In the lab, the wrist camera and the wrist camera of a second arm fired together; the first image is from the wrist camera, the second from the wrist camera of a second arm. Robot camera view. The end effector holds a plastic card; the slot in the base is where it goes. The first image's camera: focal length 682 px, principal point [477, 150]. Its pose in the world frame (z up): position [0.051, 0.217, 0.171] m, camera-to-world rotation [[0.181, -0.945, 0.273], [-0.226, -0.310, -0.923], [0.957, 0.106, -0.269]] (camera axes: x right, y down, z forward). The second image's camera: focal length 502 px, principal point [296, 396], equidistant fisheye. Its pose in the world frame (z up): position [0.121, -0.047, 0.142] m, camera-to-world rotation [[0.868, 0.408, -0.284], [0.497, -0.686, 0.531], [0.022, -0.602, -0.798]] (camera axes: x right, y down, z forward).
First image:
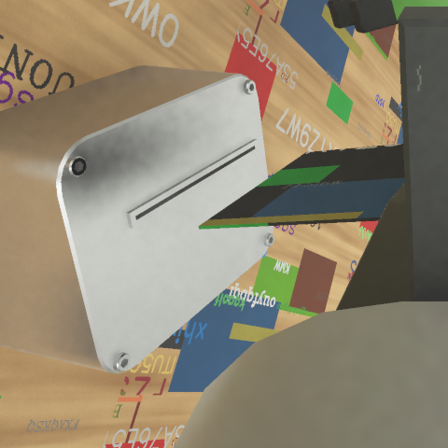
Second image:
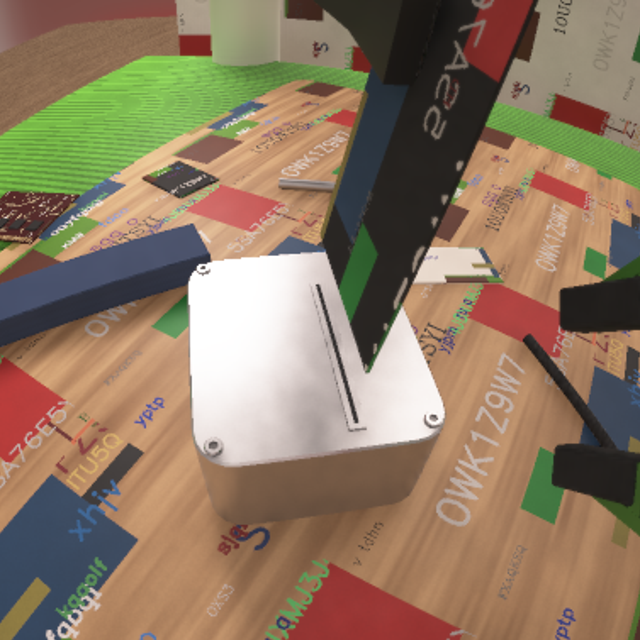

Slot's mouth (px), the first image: [202, 178]
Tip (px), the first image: [258, 186]
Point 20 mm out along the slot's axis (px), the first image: [260, 186]
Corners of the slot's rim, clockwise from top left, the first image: [138, 214], [252, 146], [253, 150], [139, 218]
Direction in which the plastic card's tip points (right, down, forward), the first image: [-0.94, 0.08, 0.34]
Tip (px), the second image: [341, 294]
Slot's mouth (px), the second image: [335, 344]
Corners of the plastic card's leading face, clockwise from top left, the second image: [320, 237], [323, 238], [367, 369], [363, 369]
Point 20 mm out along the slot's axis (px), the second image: [341, 292]
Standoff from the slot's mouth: 19 mm
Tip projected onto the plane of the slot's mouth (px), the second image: [335, 344]
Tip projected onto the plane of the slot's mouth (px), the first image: [202, 178]

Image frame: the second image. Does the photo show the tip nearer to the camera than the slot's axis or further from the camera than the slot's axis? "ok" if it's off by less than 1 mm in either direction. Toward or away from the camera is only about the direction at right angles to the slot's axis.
ok

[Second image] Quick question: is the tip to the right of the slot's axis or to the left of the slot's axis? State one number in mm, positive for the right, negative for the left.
0

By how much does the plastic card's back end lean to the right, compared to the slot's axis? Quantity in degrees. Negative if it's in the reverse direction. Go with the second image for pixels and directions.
10.7

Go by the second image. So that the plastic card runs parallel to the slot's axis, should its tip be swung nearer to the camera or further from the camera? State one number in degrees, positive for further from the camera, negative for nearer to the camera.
3.2
